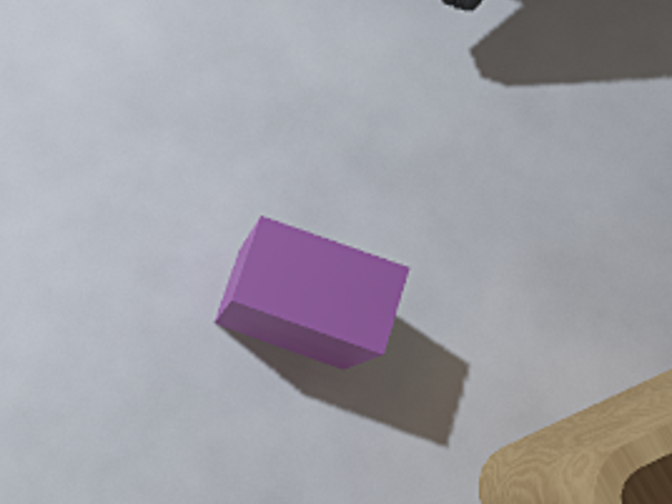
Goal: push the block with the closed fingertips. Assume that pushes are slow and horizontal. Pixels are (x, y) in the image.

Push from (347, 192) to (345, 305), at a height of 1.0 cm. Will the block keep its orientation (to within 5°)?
No
